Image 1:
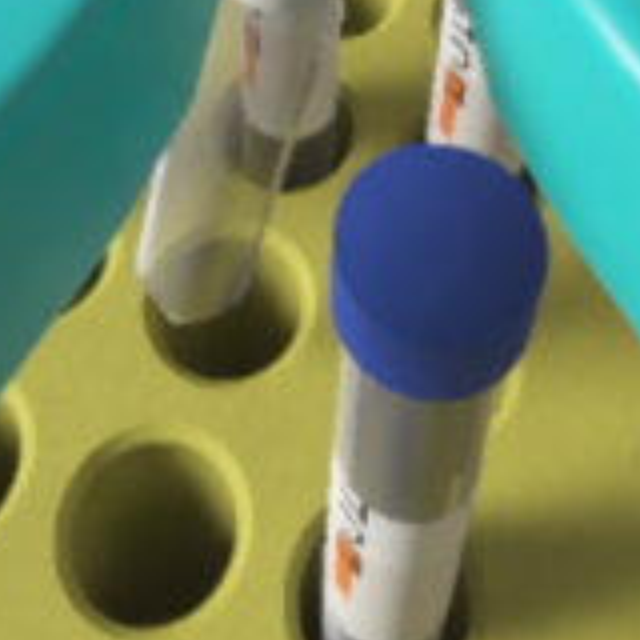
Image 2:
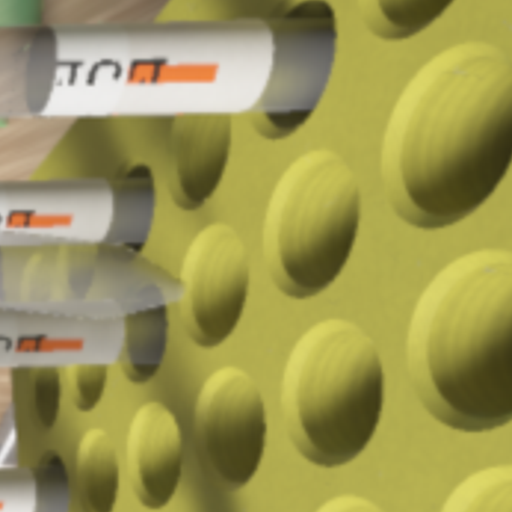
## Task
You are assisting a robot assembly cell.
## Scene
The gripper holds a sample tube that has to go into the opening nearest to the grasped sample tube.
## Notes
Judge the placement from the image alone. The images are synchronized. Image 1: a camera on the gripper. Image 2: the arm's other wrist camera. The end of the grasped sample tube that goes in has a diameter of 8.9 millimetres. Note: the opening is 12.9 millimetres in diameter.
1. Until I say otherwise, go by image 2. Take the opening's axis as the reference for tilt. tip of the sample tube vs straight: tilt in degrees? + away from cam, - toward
-6°
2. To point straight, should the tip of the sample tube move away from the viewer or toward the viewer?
away
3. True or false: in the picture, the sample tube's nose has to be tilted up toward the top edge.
True
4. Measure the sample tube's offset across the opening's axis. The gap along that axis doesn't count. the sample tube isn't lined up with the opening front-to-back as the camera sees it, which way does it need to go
back, away from the camera
